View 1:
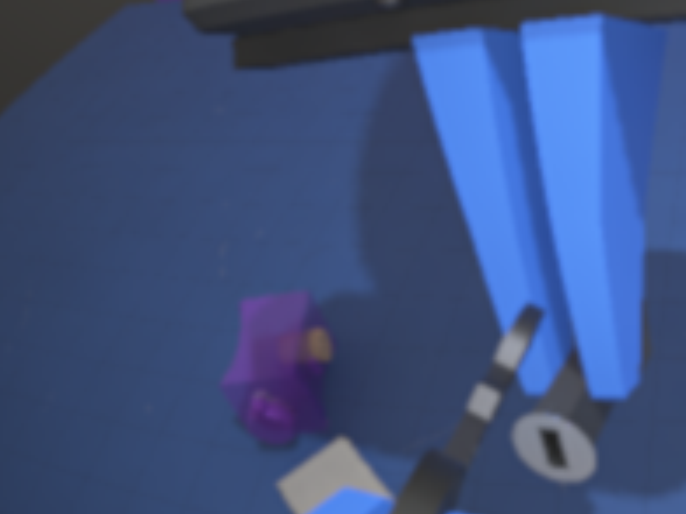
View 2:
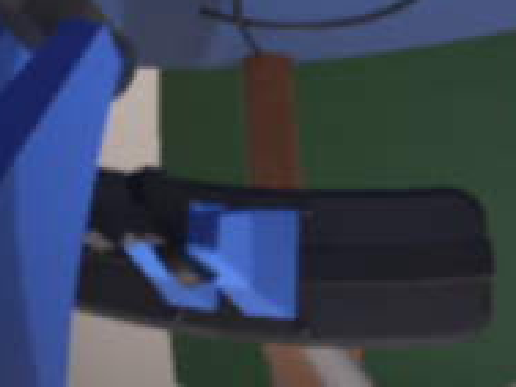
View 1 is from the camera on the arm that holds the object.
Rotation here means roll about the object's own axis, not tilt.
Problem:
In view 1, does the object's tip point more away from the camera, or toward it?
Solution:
away
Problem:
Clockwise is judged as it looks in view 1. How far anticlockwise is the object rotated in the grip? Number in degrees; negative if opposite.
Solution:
-30
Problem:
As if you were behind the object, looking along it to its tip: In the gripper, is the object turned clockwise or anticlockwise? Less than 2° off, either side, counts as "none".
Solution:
clockwise
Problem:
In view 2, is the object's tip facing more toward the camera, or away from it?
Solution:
toward
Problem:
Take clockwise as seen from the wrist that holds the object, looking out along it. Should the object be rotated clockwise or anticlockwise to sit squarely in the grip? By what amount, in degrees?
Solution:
anticlockwise, 30°
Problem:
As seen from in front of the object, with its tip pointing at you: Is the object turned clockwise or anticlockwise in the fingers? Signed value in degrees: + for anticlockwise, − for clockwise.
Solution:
30
